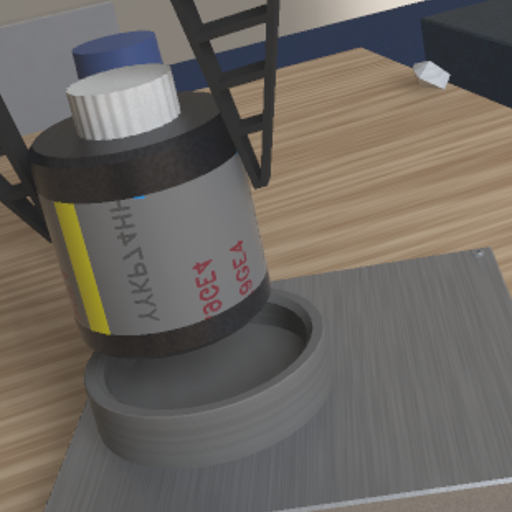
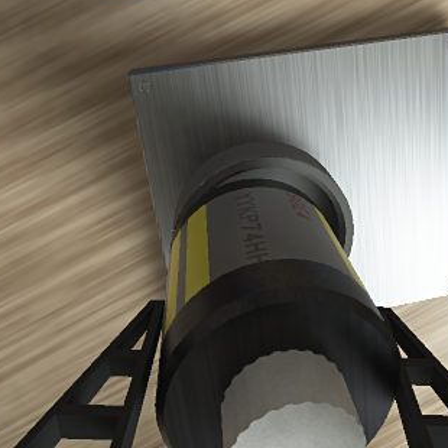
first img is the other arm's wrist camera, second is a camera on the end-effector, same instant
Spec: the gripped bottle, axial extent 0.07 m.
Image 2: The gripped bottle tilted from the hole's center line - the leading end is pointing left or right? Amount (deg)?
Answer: 0°

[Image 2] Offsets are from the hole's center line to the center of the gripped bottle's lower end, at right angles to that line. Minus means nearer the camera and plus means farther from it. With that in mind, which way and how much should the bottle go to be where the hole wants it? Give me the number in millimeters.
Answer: +5.5 mm

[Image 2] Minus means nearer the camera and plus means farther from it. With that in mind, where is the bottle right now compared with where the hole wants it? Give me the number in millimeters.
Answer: -5.5 mm

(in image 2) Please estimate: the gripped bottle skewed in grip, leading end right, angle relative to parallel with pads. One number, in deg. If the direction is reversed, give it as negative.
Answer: -9
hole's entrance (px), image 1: x=204, y=344
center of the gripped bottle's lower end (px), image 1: x=177, y=310
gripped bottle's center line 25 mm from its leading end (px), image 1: x=157, y=232
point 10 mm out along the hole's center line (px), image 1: x=196, y=314
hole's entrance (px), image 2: x=265, y=242
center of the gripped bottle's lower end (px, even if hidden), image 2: x=251, y=249
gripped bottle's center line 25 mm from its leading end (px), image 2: x=261, y=298
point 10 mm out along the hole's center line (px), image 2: x=270, y=258
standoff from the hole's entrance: 9.7 mm
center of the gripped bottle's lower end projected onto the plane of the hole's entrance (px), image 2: x=247, y=234
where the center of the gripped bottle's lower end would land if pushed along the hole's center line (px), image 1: x=184, y=339
